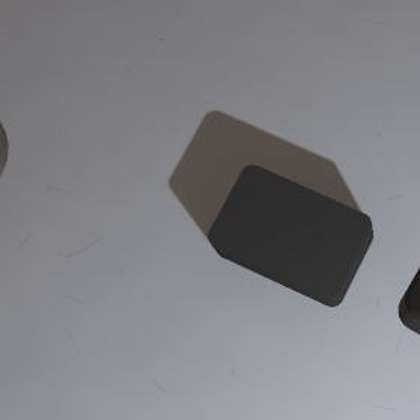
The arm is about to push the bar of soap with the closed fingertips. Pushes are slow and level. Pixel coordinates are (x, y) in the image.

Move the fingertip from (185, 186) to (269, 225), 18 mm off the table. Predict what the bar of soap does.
It slides along with almost no turn.

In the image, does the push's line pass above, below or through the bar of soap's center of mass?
Through it

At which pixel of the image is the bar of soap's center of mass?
(292, 235)

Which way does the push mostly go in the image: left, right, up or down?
right
